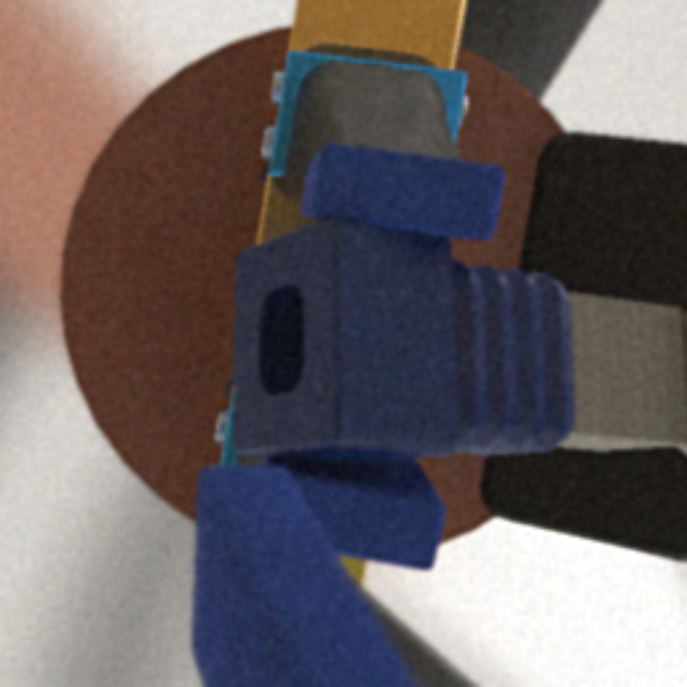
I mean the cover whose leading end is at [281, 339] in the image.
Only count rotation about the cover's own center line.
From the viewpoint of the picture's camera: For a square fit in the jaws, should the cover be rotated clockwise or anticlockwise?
clockwise
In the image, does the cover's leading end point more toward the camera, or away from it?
toward
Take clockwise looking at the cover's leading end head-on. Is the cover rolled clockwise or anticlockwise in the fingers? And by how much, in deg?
17° anticlockwise
